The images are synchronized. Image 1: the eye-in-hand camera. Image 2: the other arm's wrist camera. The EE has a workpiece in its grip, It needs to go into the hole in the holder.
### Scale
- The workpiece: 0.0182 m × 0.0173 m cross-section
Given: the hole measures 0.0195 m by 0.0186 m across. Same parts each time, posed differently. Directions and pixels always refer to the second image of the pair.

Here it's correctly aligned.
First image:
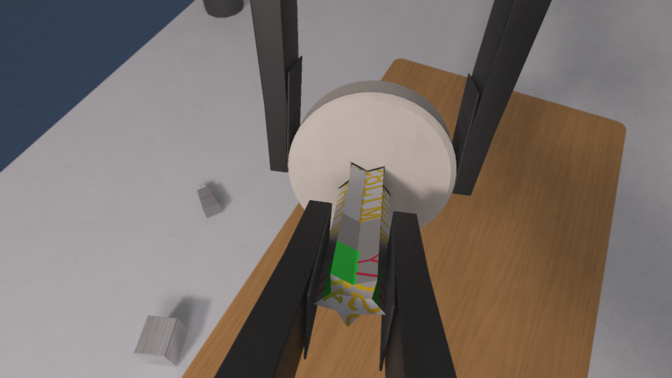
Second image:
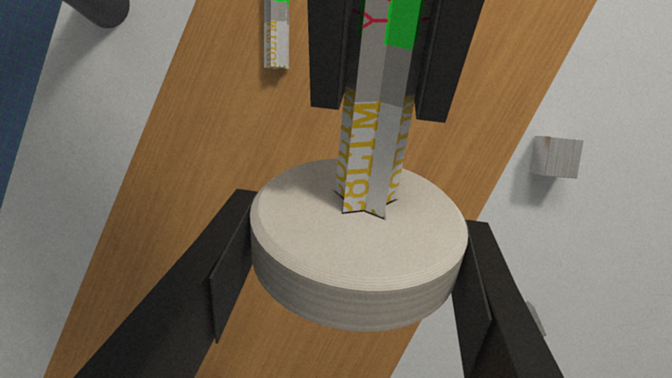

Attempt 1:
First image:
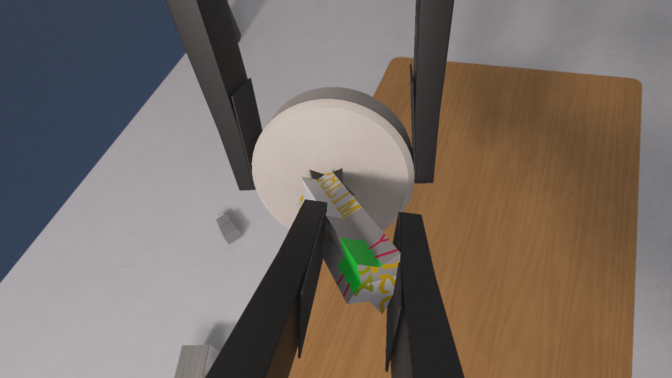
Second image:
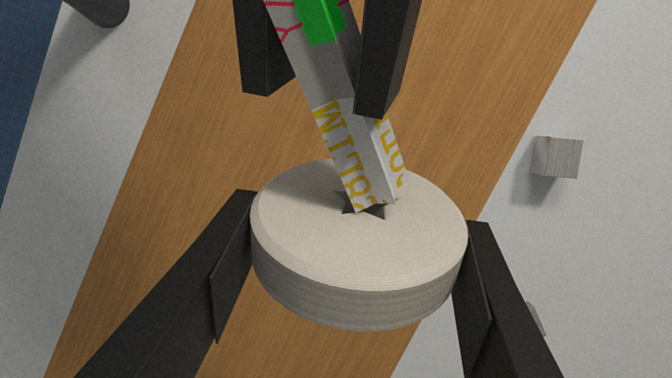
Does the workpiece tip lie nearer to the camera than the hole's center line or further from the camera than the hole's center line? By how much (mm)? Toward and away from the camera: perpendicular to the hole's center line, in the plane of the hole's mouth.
Nearer, 1 mm
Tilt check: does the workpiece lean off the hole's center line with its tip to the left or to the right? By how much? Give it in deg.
Right, 25°
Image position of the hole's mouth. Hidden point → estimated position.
[365, 199]

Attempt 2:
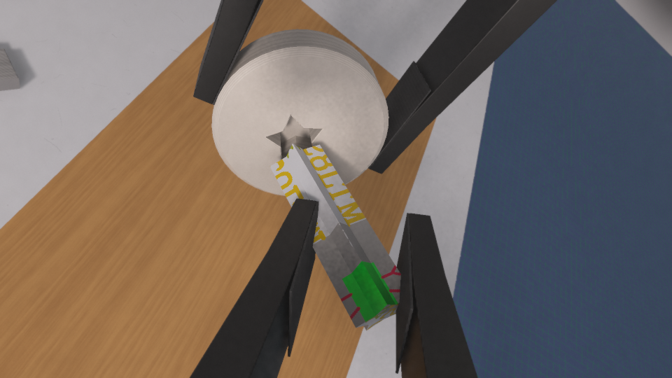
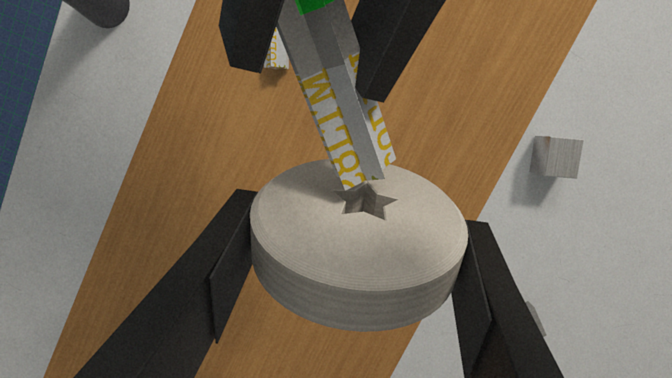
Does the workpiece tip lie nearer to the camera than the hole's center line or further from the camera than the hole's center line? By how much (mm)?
Further, 2 mm
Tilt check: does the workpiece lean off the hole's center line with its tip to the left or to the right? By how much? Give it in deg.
Right, 25°
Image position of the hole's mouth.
[365, 199]

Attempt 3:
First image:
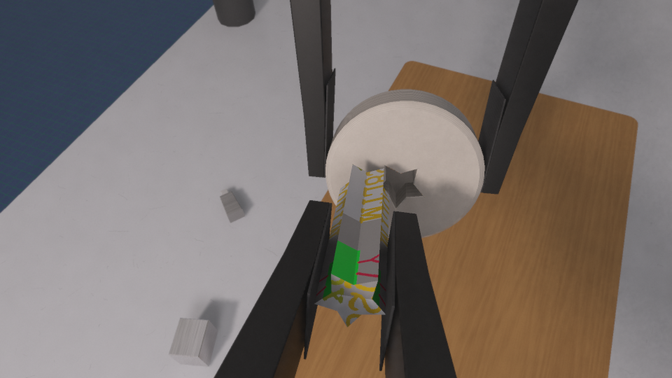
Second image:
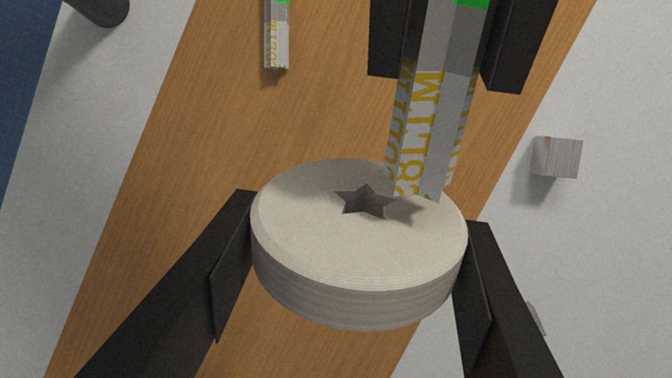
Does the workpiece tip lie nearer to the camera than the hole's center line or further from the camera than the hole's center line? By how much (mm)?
Nearer, 5 mm
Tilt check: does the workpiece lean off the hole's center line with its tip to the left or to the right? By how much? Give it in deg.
0°
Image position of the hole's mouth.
[365, 199]

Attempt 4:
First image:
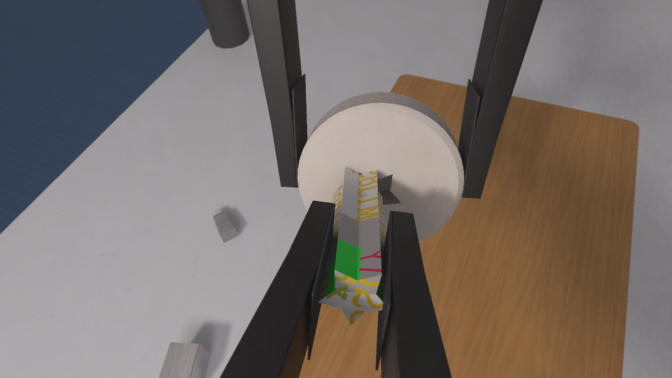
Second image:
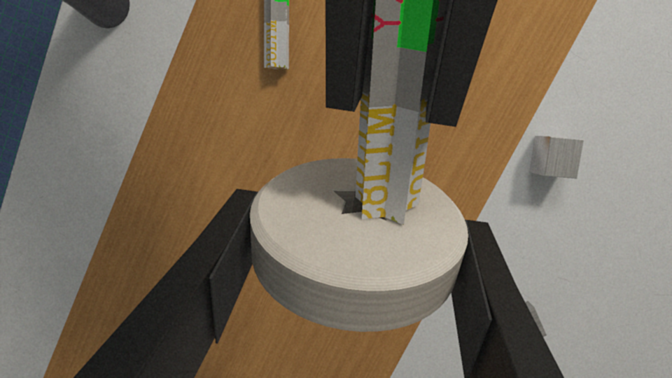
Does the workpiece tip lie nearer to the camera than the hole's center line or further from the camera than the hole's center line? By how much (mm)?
Nearer, 3 mm
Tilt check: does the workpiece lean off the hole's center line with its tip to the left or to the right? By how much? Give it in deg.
Right, 3°
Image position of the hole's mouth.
[365, 199]
